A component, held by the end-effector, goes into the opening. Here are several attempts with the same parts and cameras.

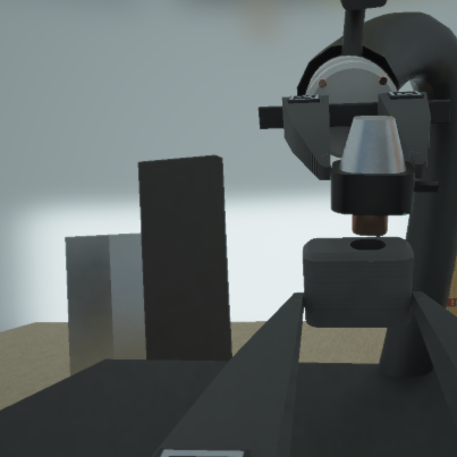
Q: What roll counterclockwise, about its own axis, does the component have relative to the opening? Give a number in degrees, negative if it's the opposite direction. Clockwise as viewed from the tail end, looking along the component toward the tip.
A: -4
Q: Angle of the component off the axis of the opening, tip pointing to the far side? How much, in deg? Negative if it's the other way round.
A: -3
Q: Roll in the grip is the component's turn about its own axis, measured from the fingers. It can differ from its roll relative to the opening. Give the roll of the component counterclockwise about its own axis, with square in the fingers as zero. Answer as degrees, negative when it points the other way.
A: -4
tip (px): [369, 232]
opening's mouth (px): [367, 244]
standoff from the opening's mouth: 10.0 mm

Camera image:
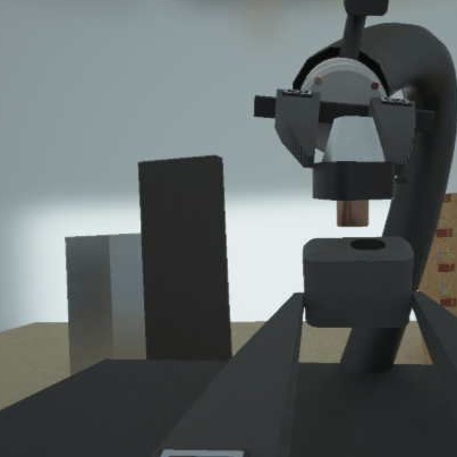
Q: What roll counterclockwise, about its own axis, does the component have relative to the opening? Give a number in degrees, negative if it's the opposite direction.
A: +23
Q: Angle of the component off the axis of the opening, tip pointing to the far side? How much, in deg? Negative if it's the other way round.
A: -18
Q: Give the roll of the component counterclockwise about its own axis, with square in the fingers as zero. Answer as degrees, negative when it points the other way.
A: +21
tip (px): [352, 226]
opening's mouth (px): [367, 244]
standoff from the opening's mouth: 8.5 mm
